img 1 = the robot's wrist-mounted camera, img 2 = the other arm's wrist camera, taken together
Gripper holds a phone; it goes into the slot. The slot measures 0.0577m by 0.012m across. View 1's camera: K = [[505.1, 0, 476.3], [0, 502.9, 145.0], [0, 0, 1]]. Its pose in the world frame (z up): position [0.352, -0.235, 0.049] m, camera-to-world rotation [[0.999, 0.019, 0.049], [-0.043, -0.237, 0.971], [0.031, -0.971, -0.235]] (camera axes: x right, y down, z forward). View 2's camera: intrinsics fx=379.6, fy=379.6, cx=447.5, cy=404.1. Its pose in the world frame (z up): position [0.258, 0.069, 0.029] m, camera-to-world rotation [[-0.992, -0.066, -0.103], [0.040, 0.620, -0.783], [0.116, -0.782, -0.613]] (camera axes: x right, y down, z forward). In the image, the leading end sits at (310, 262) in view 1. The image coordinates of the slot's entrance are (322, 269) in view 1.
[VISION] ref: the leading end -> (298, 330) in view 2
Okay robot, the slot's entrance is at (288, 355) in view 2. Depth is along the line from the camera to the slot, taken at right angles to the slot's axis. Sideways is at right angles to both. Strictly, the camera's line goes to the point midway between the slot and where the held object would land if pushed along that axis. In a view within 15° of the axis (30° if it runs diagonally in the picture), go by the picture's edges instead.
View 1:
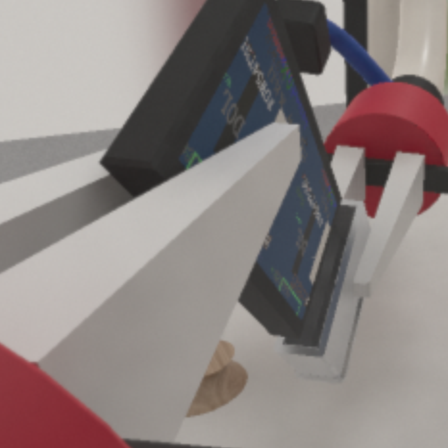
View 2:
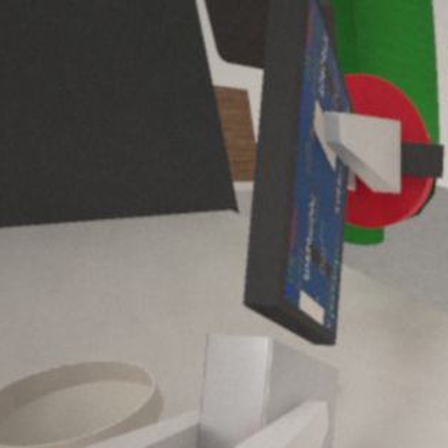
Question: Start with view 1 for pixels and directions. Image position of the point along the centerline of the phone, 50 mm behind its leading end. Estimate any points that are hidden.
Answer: (274, 195)
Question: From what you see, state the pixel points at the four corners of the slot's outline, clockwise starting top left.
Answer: (327, 204), (355, 207), (317, 347), (284, 343)
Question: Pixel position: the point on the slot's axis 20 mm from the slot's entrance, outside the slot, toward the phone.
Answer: (312, 248)
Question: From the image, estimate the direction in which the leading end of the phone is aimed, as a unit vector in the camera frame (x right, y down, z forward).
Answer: [-0.05, 0.58, 0.81]
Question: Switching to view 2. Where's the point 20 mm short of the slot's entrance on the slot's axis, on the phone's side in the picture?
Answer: (292, 300)
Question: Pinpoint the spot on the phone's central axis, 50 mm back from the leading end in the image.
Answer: (309, 196)
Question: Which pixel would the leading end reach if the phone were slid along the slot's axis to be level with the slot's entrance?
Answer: (296, 356)
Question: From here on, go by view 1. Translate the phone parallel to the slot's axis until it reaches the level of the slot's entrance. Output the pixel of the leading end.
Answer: (315, 271)
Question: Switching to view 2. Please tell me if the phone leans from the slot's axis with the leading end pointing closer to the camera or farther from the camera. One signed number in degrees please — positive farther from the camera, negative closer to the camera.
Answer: 0.0
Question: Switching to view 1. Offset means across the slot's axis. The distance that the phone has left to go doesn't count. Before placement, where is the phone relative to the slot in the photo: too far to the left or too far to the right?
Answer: It's too far to the left.
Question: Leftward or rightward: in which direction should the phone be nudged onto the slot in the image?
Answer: Rightward
